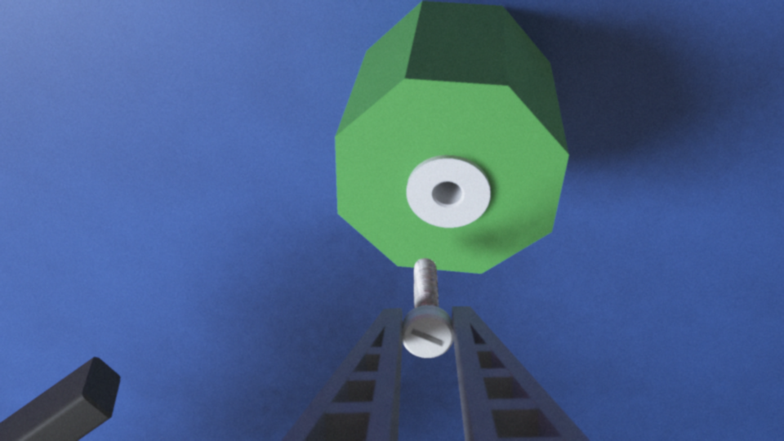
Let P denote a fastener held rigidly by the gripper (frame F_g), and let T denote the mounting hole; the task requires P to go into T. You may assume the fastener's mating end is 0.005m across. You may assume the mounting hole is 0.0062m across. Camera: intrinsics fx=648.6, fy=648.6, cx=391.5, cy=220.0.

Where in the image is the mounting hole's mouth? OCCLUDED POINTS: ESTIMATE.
x=448, y=194
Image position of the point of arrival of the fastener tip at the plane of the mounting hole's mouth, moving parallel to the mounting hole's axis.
x=428, y=242
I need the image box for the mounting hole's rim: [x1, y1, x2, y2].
[433, 182, 462, 205]
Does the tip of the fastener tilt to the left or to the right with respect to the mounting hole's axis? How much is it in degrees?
Left, 4°
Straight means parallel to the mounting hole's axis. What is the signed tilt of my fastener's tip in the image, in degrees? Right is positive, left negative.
-4°
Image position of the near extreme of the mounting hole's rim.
x=449, y=182
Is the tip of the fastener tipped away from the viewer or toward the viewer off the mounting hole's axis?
Away
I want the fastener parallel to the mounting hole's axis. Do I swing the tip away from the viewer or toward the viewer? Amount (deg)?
Toward, 14°
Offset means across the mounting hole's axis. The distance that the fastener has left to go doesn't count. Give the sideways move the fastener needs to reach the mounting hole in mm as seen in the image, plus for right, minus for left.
+3.5 mm
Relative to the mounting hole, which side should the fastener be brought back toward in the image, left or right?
Right
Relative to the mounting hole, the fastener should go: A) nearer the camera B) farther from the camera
A
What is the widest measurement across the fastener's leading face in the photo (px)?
22 px
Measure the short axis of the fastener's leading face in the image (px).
19 px
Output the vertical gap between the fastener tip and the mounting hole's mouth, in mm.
8.8 mm
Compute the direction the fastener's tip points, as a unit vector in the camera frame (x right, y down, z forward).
[0.03, -0.40, 0.92]
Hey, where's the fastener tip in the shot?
x=425, y=267
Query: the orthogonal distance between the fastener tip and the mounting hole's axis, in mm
14.4 mm
